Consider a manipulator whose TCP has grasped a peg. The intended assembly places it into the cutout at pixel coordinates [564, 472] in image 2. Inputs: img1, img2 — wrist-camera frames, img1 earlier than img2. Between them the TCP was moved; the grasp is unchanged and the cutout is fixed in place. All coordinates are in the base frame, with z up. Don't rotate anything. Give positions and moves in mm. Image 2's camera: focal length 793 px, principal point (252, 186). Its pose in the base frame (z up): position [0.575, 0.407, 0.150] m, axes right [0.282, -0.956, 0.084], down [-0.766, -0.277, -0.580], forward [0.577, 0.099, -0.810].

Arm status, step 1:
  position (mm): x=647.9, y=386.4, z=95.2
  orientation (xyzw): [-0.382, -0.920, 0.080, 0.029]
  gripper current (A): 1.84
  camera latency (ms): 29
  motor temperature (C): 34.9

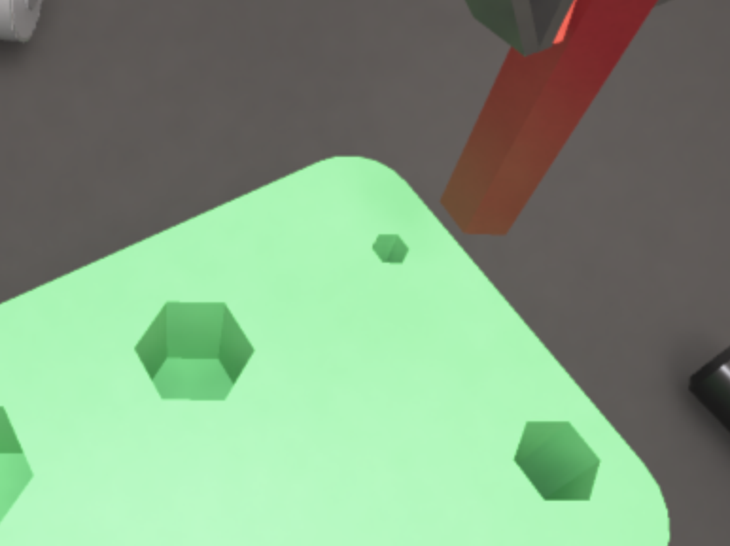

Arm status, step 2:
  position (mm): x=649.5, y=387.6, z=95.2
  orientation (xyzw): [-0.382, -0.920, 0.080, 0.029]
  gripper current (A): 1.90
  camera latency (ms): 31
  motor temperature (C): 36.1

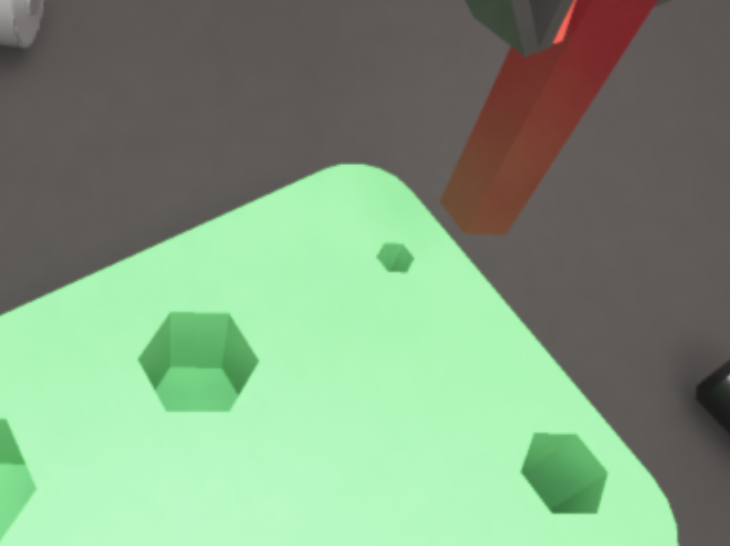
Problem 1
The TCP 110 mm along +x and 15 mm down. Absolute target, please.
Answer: x=759.5, y=387.6, z=80.2
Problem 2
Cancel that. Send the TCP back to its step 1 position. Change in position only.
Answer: x=-1.6, y=-1.2, z=0.0
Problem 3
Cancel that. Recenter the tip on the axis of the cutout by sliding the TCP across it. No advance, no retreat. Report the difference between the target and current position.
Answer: x=-25.5, y=-25.4, z=0.0
